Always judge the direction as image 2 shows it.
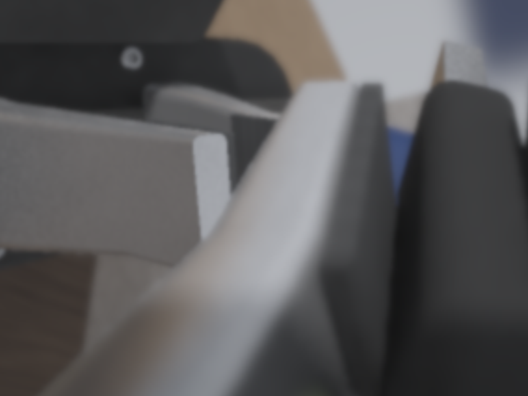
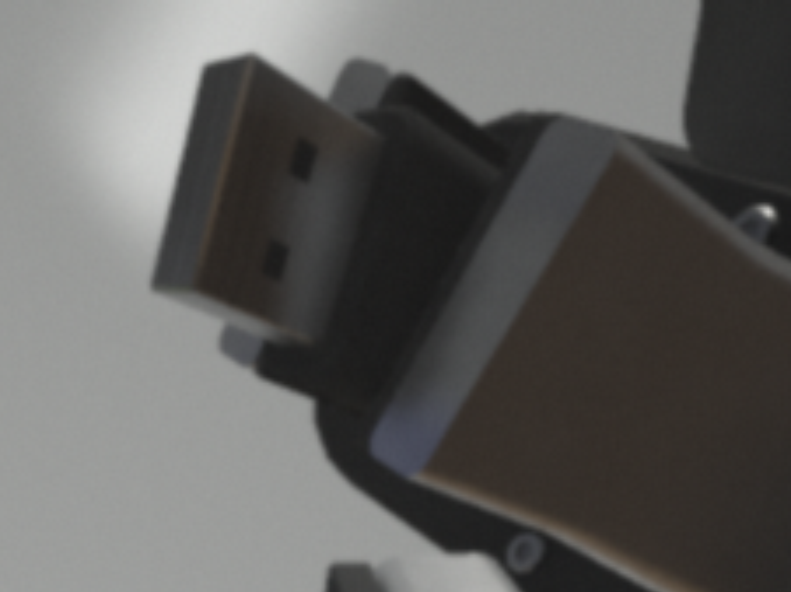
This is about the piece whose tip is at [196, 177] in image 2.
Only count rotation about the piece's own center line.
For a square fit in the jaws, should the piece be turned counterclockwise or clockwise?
Clockwise
